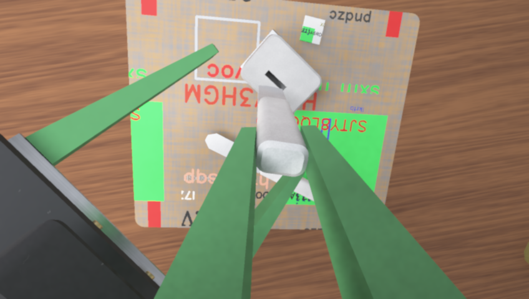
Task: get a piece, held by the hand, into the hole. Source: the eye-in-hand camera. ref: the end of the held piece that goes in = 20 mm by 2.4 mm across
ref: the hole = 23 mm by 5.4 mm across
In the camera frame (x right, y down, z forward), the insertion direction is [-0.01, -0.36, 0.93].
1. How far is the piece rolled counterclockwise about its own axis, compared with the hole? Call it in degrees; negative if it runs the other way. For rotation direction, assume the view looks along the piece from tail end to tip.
34
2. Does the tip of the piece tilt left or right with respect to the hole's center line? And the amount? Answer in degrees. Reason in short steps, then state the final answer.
Tip at (270, 86)
50 mm back along its center line: (272, 99)
If it were straight, that would be at (271, 98)
The difference has a component of 0.5 px right
At about 1.42 px/mm, that's 0.5 / 1.42 = 0.4 mm
Its tail end leans asin(0.4 / 50) = 0° that way
So: 0°
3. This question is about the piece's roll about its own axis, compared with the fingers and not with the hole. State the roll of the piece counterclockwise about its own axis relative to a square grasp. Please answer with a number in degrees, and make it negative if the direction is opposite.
-11
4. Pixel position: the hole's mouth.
(275, 80)
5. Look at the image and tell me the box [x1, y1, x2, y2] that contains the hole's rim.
[264, 70, 286, 91]
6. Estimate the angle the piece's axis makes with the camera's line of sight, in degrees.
10°
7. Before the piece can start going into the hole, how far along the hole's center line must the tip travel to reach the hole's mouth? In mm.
Can't tell exactly from nearly end-on: about 9 to 39 mm. A look from the side would settle it.
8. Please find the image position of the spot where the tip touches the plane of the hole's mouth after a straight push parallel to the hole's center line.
(269, 82)
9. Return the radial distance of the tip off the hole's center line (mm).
6.1 mm
